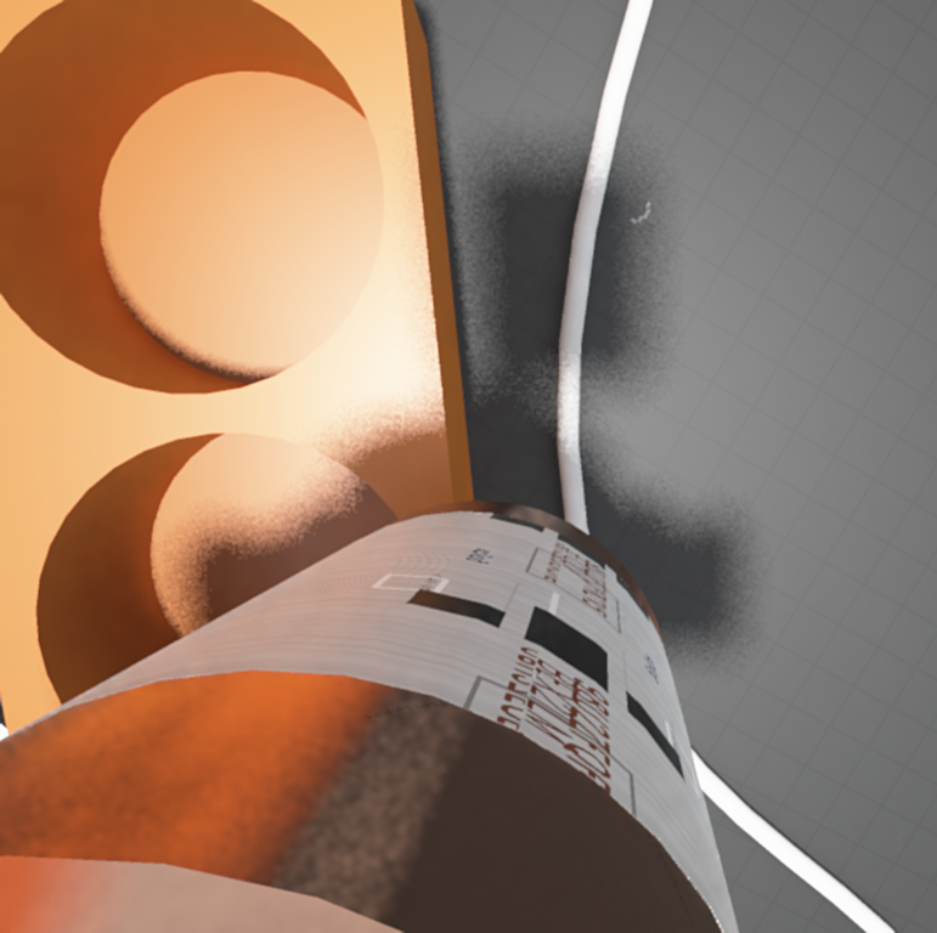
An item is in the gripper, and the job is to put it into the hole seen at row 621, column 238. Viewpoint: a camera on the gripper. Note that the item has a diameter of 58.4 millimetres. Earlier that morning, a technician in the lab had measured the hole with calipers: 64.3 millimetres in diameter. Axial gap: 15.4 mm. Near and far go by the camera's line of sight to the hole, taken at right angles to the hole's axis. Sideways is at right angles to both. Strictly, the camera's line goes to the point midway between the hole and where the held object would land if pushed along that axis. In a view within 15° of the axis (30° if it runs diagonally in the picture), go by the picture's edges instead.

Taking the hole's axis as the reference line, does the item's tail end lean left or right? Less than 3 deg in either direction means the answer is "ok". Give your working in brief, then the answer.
Leading end at (483, 682)
50 mm back along its center line: (418, 834)
If it were straight, that would be at (460, 858)
The difference has a component of 47.9 px left
At about 9.6 px/mm, that's 47.9 / 9.6 = 5.0 mm
Its tail end leans asin(5.0 / 50) = 6° that way, so its leading end points right
=> Left
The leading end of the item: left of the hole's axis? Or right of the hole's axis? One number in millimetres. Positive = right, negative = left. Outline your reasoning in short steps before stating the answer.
Leading end at (483, 682), hole at (238, 621)
Gap along the axis ≈ 15.4 mm
Pushed straight in, it lands at (487, 650)
Its miss has a component of 231.0 px right
Scale that way ≈ 5.88 px/mm
Offset = 231.0 / 5.88 = 39.3 mm
=> 39.3
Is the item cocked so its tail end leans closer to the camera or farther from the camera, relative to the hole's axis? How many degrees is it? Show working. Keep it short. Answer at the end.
Leading end at (483, 682)
50 mm back along its center line: (418, 834)
If it were straight, that would be at (460, 858)
The difference has a component of 2.0 px closer to the camera
At about 9.49 px/mm, that's 2.0 / 9.49 = 0.2 mm
Its tail end leans asin(0.2 / 50) = 0° that way
=> 0 deg
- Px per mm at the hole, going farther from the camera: 5.8
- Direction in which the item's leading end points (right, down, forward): [-0.02, -0.07, 1.00]
